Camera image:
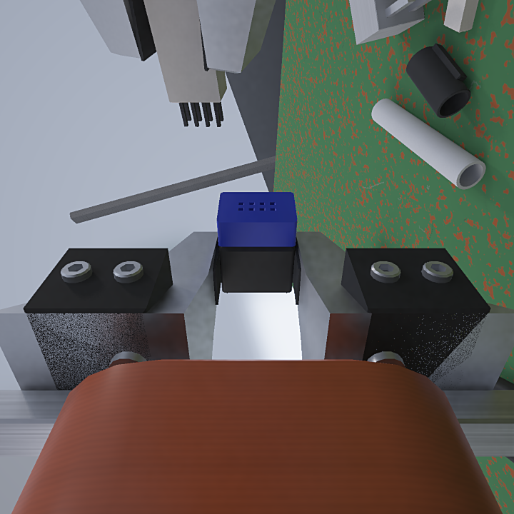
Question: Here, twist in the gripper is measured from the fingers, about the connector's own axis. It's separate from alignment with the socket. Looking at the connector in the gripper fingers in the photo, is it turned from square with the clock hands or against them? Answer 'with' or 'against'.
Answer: against
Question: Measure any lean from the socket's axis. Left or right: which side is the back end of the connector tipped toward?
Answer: Left
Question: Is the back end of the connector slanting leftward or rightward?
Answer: It slants leftward.
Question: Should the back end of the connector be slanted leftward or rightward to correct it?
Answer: It should be slanted rightward.
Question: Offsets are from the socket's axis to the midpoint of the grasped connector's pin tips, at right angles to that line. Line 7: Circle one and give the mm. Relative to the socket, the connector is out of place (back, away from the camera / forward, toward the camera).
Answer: Back, away from the camera, 6.8 mm
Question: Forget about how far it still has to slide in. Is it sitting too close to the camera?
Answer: No
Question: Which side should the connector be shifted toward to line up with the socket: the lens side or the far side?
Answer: the lens side
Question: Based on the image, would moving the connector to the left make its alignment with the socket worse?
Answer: Yes
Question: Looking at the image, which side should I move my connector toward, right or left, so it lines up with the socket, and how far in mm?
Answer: Right, 11.4 mm
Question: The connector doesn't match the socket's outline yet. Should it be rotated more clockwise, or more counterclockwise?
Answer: It should be rotated more counterclockwise.
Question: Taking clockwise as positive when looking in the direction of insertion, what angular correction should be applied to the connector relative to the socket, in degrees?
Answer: -10°
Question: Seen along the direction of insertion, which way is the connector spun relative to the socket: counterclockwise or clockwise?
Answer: It's spun clockwise.
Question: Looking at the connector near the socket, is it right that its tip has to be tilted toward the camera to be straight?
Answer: Yes
